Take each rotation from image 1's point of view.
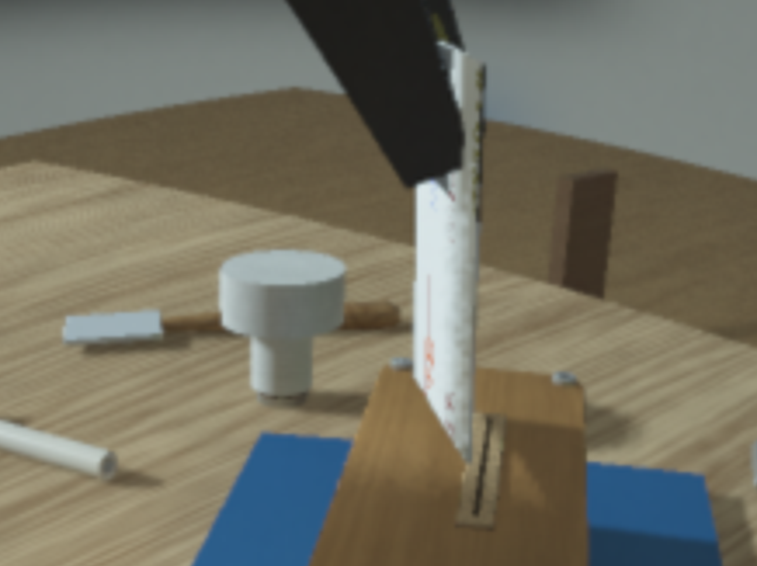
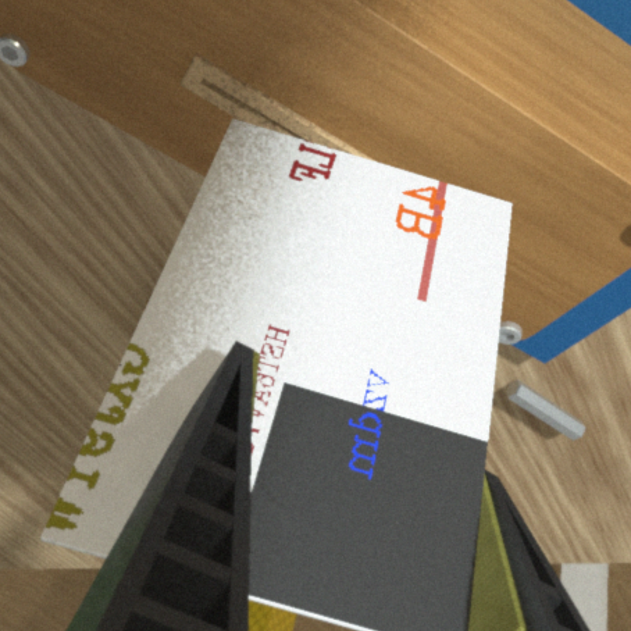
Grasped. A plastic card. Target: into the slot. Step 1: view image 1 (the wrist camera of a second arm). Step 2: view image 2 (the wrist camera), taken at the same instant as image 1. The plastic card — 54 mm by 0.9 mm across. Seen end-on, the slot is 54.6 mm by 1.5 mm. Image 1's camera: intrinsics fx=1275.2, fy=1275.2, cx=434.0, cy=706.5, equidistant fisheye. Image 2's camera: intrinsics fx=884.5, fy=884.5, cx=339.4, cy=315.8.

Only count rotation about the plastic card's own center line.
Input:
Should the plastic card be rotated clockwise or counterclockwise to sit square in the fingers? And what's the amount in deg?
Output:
Clockwise, 18 degrees

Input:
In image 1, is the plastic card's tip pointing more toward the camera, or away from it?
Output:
Away

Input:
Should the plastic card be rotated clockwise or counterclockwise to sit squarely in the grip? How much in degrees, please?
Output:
Clockwise, 18 degrees
